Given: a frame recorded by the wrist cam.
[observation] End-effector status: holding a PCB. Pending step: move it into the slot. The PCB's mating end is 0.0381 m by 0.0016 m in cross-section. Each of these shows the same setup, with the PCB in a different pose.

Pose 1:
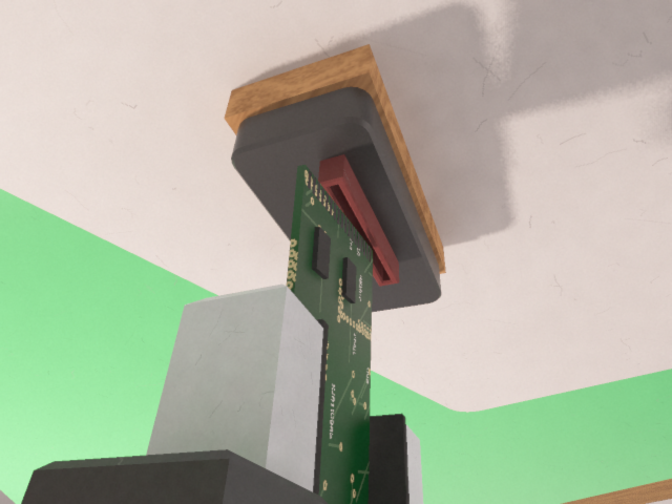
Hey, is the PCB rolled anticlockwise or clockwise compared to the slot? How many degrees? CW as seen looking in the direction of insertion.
0°
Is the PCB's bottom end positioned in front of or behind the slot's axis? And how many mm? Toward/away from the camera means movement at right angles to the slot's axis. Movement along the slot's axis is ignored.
14 mm in front
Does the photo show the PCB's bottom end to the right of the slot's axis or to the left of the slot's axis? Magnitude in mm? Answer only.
5 mm left
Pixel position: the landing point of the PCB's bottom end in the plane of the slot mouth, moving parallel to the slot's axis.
[341, 199]
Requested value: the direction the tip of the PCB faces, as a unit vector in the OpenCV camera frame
[0.05, -0.91, 0.42]

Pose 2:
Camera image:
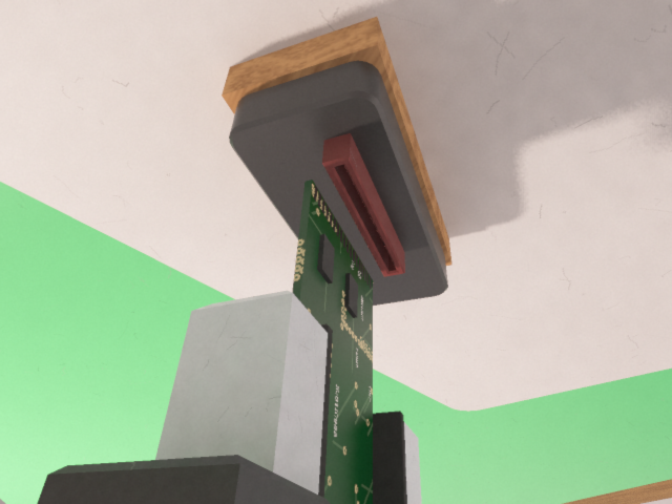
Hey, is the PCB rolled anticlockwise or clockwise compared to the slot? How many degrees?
1° anticlockwise
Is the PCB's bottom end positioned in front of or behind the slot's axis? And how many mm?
1 mm behind
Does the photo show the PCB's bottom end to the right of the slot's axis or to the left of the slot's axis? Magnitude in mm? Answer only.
6 mm left
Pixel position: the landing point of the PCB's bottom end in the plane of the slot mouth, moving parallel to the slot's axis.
[343, 229]
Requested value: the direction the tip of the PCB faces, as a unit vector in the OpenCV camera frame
[0.05, -0.80, 0.59]

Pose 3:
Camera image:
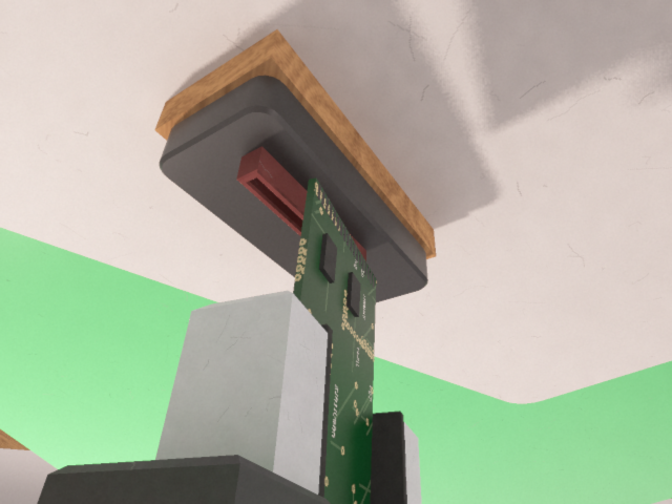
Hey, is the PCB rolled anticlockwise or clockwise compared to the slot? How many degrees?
12° clockwise
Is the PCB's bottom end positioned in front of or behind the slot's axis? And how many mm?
2 mm in front
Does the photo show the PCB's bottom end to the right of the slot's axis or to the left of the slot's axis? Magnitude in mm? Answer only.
9 mm right
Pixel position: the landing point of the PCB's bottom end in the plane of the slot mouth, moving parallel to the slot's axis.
[347, 229]
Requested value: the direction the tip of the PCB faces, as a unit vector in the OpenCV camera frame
[0.07, -0.81, 0.58]

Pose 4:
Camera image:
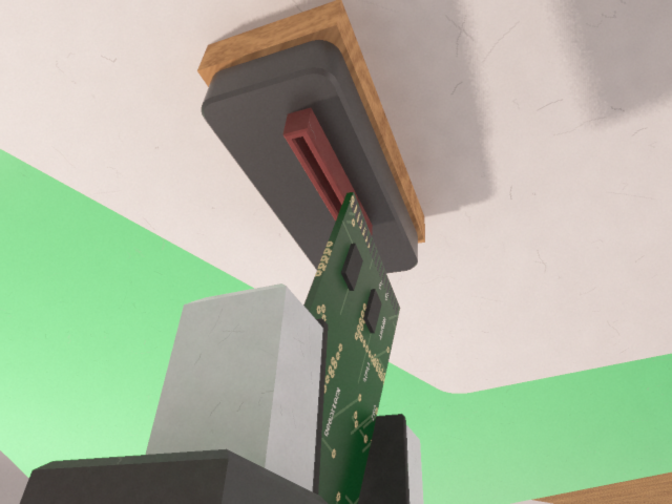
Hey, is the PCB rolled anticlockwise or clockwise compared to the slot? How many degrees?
0°
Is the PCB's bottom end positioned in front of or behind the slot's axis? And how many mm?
4 mm behind
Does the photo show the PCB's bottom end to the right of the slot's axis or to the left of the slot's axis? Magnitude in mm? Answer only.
12 mm right
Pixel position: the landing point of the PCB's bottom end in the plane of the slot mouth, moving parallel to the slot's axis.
[378, 213]
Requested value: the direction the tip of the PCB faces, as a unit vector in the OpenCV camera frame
[0.26, -0.71, 0.66]

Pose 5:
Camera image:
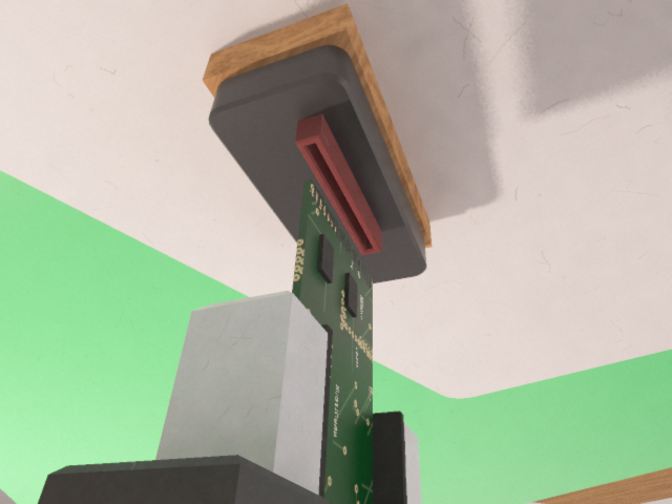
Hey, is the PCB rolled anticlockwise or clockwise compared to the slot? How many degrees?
0°
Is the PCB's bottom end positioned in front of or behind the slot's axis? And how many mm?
0 mm
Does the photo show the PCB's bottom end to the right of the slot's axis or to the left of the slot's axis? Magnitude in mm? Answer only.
0 mm
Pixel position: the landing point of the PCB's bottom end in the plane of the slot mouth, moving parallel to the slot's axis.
[344, 204]
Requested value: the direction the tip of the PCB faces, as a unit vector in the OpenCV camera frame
[0.04, -0.81, 0.59]

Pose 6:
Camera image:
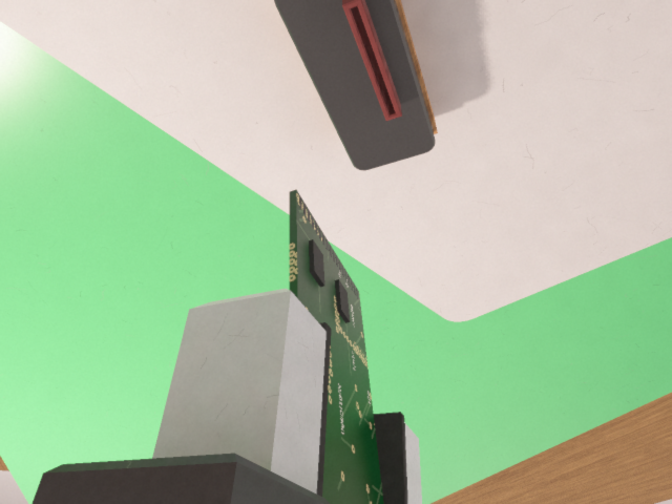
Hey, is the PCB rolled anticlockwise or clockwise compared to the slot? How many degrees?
0°
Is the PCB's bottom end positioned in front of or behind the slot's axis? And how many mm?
4 mm behind
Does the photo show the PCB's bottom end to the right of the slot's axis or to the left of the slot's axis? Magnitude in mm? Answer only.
14 mm left
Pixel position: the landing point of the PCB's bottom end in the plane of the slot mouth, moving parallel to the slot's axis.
[329, 80]
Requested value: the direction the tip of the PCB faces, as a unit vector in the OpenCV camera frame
[-0.06, -0.74, 0.67]

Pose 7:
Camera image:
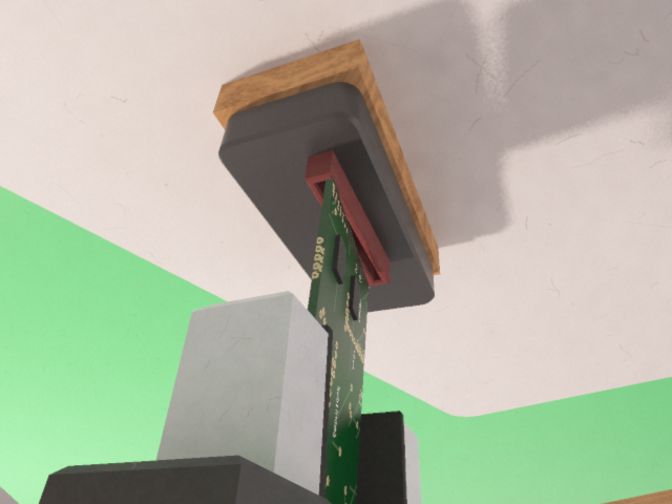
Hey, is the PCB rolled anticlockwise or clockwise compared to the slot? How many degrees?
8° clockwise
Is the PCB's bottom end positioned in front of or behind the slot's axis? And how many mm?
3 mm in front
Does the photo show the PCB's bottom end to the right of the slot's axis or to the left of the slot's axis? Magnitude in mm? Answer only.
1 mm left
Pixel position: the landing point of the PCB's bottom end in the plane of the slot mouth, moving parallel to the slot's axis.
[350, 229]
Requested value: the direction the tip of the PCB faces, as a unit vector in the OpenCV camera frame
[0.09, -0.80, 0.60]

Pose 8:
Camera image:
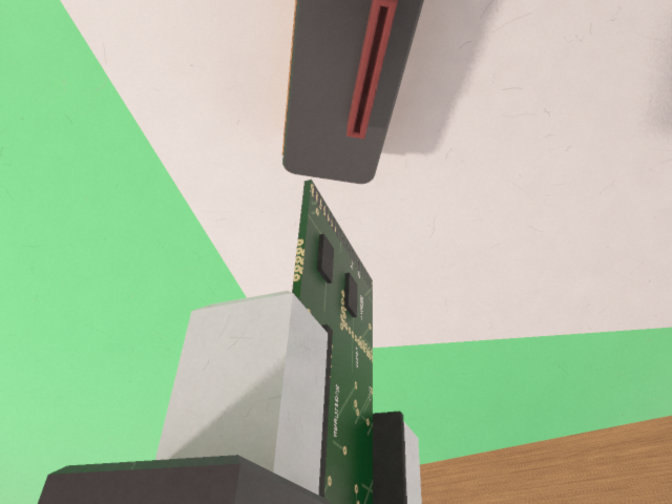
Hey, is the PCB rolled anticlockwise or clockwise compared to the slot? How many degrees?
30° anticlockwise
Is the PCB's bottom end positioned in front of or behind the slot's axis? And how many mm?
9 mm behind
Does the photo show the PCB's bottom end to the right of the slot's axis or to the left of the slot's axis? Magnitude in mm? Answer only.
5 mm left
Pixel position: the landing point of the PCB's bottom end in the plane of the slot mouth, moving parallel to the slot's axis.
[350, 105]
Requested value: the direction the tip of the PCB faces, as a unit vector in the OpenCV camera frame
[0.04, -0.81, 0.59]
